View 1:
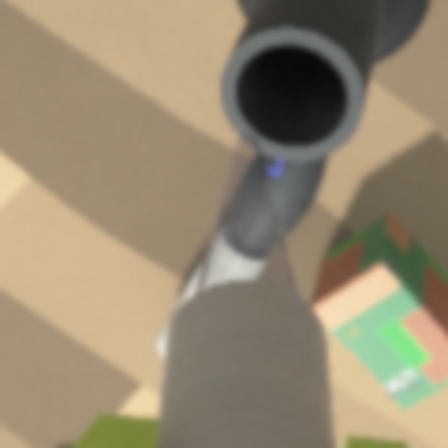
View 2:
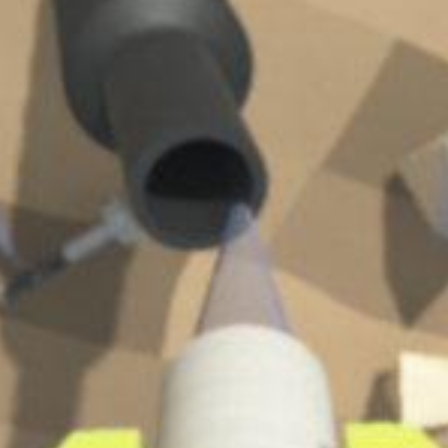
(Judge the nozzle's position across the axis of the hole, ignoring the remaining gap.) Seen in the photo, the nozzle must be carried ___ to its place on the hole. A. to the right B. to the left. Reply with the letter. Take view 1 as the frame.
A
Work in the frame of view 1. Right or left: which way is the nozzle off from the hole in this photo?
It's off to the left.
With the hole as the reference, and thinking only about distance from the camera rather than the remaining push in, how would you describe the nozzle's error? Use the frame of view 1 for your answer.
Further from the camera than the target
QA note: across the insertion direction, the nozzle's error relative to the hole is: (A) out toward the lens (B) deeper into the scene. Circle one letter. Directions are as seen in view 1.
B
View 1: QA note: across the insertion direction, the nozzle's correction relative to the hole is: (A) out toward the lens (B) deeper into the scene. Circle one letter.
A
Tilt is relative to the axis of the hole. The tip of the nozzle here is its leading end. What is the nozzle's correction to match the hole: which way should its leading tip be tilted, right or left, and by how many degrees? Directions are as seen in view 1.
Right, 11 degrees
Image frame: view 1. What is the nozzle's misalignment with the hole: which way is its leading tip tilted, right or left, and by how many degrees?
Left, 11 degrees
